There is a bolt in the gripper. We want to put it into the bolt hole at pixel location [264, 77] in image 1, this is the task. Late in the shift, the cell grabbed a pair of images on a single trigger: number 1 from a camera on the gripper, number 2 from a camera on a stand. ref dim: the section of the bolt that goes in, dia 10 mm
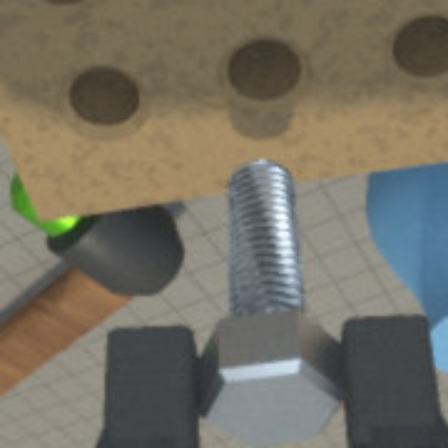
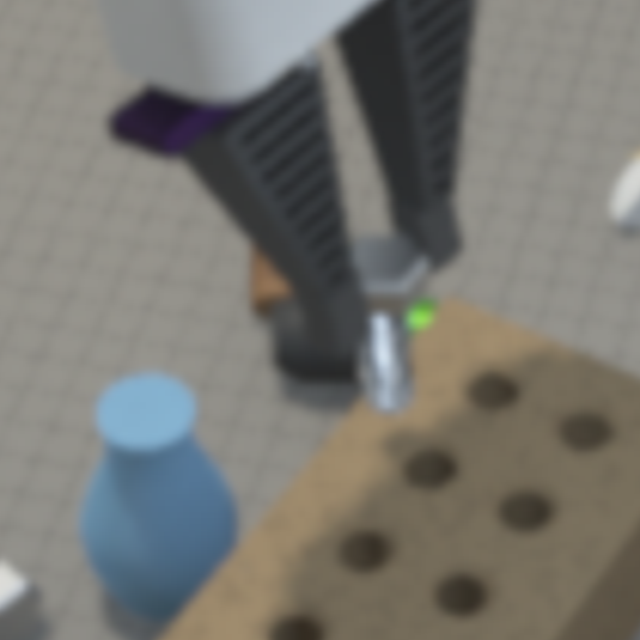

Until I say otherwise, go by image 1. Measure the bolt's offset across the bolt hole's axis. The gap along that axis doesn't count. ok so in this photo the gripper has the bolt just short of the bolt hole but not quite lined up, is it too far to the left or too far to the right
too far to the left
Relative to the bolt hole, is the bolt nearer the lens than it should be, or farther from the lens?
Farther
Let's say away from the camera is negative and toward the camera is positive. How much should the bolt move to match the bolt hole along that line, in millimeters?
+11 mm
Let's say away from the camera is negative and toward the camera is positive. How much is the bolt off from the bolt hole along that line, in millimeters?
-11 mm
